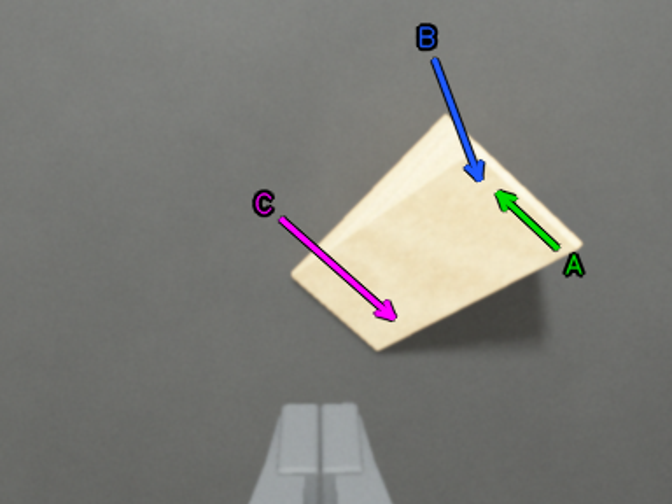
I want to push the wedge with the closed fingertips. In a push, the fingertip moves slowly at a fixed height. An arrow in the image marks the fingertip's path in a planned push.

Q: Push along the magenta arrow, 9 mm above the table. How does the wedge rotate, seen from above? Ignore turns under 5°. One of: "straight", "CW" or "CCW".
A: CCW
